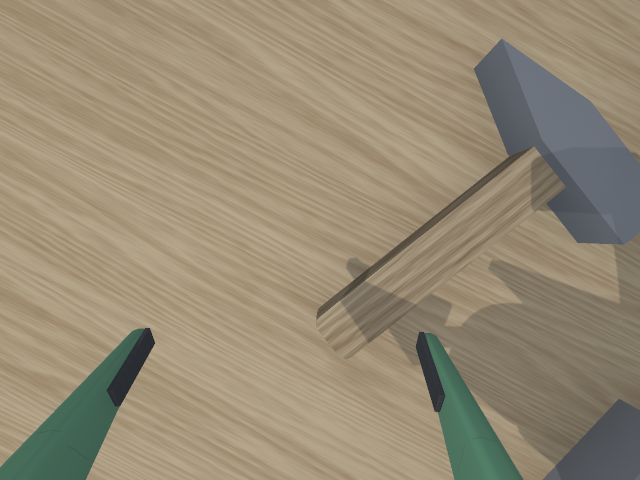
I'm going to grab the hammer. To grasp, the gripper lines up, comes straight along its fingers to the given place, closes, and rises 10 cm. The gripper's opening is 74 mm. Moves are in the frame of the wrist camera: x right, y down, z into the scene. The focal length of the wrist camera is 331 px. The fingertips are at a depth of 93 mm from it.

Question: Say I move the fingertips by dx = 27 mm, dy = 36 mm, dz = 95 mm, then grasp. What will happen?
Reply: A finger catches its edge, and pushes it aside.

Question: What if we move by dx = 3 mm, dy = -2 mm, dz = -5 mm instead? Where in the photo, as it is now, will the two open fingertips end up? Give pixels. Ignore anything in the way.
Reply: (155, 331) and (433, 335)

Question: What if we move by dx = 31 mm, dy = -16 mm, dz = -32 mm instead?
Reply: (232, 298) and (633, 304)

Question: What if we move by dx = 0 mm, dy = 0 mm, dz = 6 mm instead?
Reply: (163, 329) and (410, 332)

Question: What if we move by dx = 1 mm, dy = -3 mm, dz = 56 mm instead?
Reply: (217, 292) and (382, 294)

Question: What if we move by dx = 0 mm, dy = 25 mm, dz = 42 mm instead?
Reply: (205, 365) and (386, 368)

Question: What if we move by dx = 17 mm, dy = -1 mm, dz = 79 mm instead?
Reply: (261, 289) and (404, 291)

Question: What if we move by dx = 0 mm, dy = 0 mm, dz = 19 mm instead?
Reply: (182, 318) and (401, 322)

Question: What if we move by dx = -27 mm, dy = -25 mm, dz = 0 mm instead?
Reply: (57, 247) and (320, 251)
